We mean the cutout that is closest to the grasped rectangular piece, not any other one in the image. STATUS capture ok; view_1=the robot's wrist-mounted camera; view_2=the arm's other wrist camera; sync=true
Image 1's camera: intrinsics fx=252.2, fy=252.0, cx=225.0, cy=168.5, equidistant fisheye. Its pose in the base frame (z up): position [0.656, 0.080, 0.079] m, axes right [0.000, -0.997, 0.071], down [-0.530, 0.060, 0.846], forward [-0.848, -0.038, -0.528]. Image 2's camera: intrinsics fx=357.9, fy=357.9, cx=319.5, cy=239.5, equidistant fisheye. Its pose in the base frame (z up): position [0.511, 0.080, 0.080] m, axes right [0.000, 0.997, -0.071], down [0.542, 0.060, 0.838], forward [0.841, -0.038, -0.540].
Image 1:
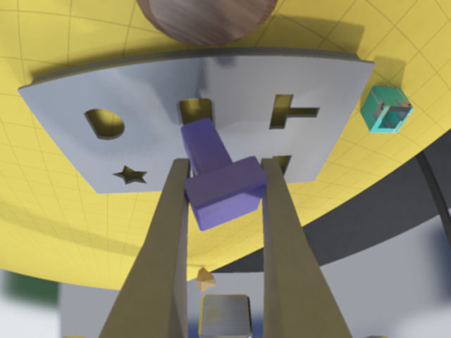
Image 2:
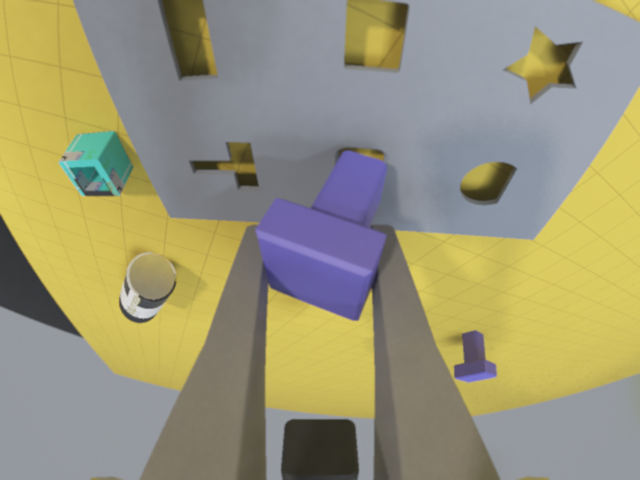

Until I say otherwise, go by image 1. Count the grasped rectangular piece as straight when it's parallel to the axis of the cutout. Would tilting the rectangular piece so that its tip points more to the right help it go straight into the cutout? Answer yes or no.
yes
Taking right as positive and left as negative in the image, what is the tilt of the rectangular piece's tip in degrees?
-19.0°
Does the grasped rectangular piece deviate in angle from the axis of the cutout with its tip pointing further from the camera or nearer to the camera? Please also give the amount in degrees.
0.2° nearer
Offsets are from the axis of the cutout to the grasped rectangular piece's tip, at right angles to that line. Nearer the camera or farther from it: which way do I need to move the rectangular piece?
Nearer the camera.
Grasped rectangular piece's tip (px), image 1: [197, 135]
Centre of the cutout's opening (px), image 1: [196, 116]
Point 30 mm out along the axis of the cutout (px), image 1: [197, 183]
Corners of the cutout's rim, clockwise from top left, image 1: [177, 101], [211, 99], [213, 129], [183, 131]
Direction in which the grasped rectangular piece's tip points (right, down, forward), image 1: [-0.39, -0.80, 0.46]
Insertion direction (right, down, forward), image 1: [-0.07, -0.85, 0.53]
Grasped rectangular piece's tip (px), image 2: [361, 179]
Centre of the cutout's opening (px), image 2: [359, 173]
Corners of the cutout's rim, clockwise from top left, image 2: [339, 149], [385, 152], [377, 194], [336, 191]
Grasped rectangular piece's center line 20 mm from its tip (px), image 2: [333, 236]
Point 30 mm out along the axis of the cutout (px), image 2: [359, 266]
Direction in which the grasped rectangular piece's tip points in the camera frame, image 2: [0.39, -0.76, 0.53]
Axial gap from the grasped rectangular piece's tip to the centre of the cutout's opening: 6 mm
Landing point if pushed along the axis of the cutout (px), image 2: [361, 162]
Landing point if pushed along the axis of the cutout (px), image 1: [197, 123]
